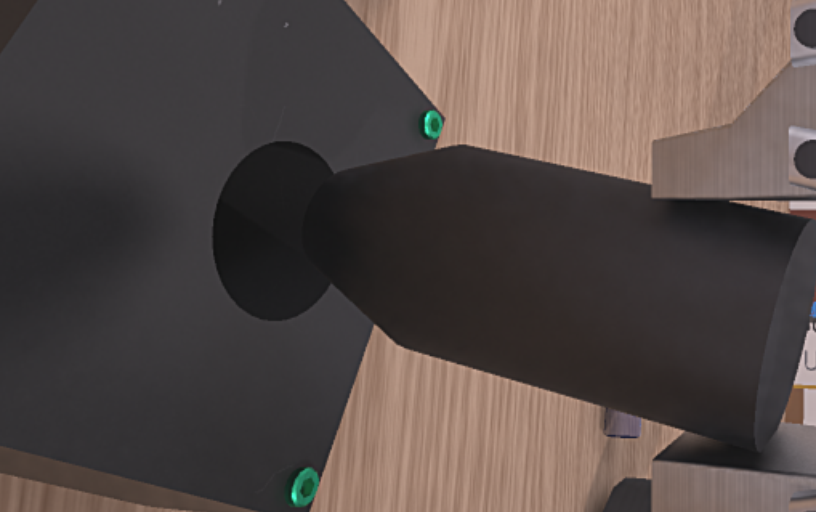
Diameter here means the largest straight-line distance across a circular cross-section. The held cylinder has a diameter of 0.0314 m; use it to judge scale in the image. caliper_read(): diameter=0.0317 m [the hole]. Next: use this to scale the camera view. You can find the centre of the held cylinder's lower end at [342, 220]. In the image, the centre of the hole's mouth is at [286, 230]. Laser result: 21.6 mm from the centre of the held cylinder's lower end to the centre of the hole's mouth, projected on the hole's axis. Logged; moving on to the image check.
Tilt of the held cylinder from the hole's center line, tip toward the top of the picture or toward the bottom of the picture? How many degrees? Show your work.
Tip at [342, 220]
50 mm back along its center line: [635, 294]
If it were straight, that would be at [646, 225]
The difference has a component of 69.0 px toward the bottom of the picture
At about 7.09 px/mm, that's 69.0 / 7.09 = 9.7 mm
Its back end leans asin(9.7 / 50) = 11° that way, so its tip points toward the top of the picture
=> 11° up
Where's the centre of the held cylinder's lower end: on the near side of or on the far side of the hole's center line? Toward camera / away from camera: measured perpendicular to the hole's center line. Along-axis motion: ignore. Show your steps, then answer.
Tip at [342, 220], hole at [286, 230]
Gap along the axis ≈ 21.6 mm
Pushed straight in, it lands at [227, 218]
Its miss has a component of 59.7 px to the near side
Scale that way ≈ 4.56 px/mm
Offset = 59.7 / 4.56 = 13.1 mm
=> Near side
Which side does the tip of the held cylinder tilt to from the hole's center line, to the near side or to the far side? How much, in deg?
1° to the far side
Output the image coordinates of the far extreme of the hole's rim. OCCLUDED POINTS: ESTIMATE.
[346, 231]
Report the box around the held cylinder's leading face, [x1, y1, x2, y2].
[302, 169, 379, 272]
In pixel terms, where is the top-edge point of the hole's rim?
[291, 141]
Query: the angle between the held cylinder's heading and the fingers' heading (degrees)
11
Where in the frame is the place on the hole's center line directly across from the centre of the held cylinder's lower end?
[394, 232]
